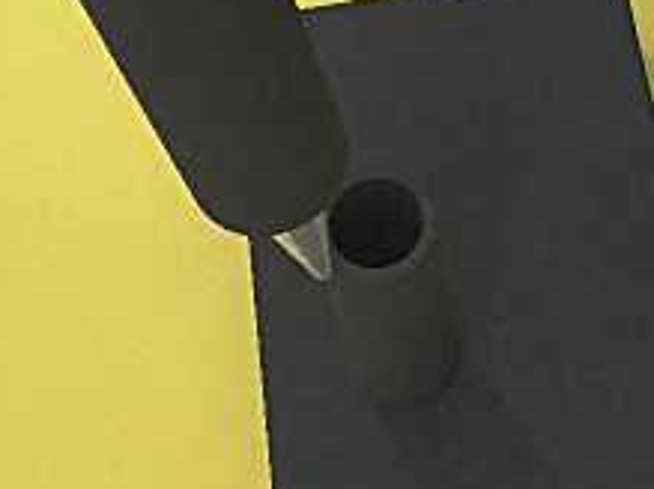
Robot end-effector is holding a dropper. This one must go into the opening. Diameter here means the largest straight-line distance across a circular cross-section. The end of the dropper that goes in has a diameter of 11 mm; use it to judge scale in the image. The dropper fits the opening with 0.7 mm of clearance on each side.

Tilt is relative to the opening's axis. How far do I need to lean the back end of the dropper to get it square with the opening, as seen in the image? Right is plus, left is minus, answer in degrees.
3°

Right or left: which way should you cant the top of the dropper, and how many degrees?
Right, 3 degrees

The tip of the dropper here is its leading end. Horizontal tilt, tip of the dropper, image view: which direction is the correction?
Left

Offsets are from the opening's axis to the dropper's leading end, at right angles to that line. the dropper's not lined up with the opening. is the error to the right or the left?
to the left

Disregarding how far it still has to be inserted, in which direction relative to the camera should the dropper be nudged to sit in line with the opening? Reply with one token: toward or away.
away

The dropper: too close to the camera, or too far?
Too close

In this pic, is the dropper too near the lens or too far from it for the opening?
Too near

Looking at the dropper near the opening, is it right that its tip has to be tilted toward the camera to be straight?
No

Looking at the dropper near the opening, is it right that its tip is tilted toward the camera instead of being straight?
Yes

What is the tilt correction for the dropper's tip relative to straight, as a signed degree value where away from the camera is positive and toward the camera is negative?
+2°
